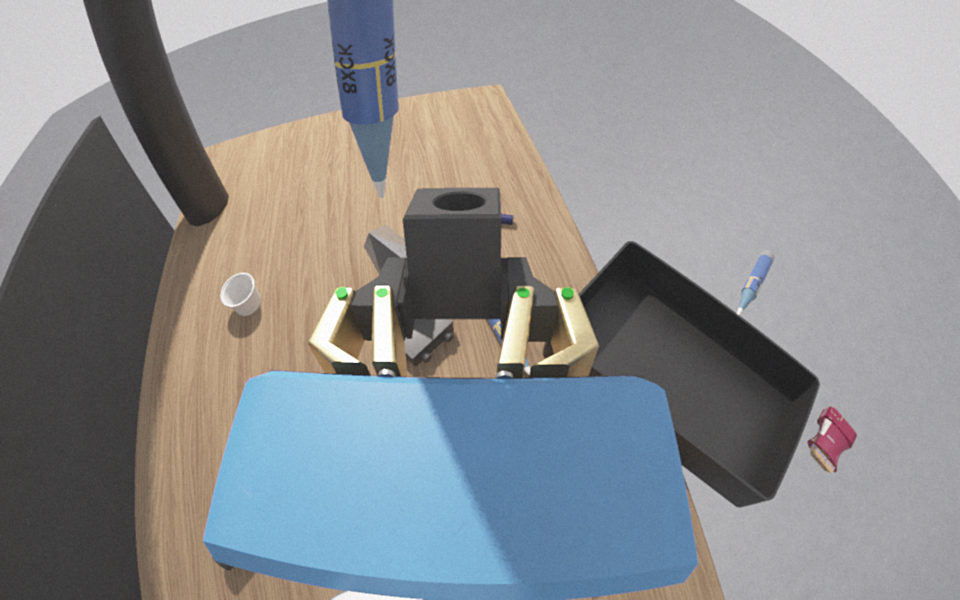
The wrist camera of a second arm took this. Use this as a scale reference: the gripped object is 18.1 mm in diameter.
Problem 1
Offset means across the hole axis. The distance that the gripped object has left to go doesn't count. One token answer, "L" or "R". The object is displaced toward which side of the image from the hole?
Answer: L

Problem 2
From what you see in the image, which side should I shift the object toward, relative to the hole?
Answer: The right

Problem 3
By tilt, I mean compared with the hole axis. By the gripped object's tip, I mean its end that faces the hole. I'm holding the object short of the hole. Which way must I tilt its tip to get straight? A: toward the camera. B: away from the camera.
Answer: A

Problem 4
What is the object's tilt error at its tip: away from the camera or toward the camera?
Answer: The tip is off by 19° away from the camera.

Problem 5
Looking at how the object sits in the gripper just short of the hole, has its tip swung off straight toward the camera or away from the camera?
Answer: Its tip has swung 19° away from the camera.
